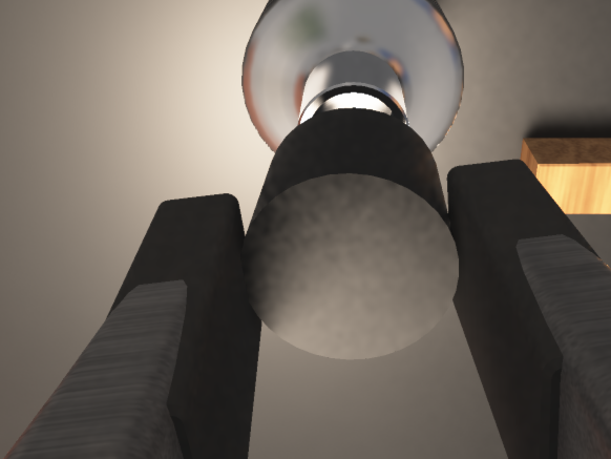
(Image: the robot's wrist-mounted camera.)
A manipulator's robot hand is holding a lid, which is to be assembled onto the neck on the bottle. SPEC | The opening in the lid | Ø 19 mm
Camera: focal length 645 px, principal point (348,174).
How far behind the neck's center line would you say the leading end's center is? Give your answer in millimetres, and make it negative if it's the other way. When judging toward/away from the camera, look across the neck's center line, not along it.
-0.1
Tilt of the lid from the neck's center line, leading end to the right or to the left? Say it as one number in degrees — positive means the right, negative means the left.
1
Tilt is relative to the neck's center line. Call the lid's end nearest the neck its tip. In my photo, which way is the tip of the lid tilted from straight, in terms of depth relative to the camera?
Away from the camera
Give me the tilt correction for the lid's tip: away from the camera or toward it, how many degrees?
Toward the camera, 3°
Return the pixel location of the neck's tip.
(353,137)
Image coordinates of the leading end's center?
(353,188)
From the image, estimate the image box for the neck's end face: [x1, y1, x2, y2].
[296, 83, 409, 187]
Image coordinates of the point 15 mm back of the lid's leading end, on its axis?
(350,243)
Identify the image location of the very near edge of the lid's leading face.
(352,106)
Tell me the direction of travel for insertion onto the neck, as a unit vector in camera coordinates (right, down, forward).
[0.00, -0.45, 0.89]
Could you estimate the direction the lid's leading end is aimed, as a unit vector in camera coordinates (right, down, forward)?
[0.03, -0.41, 0.91]
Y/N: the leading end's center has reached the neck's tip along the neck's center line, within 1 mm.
no
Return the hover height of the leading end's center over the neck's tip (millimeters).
17.8
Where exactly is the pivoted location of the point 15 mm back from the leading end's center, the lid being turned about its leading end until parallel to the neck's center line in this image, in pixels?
(353,248)
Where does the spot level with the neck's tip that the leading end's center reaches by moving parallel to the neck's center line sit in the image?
(352,136)
